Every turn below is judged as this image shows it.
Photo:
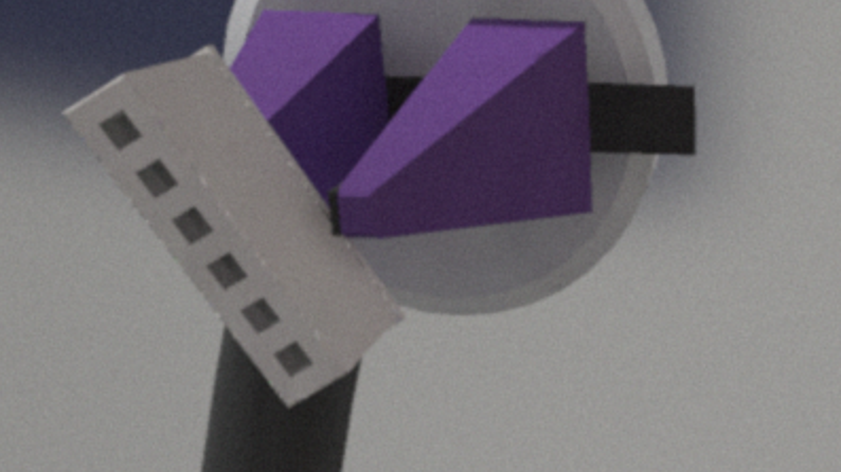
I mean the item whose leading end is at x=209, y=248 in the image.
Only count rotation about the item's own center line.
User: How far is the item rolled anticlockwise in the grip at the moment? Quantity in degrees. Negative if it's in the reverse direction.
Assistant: 31
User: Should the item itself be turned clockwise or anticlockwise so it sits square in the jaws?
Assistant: Clockwise
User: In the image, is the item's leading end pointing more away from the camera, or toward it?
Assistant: Toward
